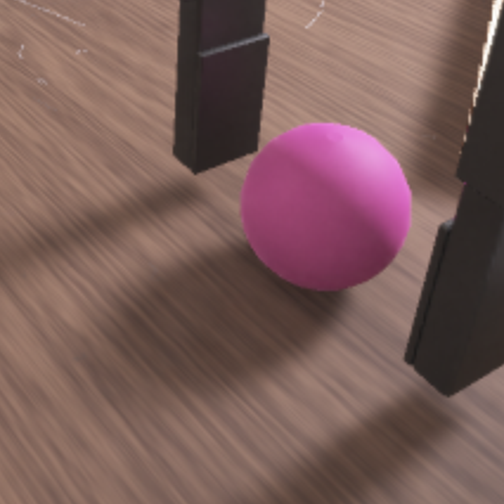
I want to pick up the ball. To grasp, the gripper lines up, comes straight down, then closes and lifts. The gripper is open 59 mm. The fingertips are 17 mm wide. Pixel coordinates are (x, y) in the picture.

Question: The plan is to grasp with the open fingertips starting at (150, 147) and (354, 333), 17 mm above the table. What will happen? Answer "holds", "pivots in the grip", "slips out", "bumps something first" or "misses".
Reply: slips out
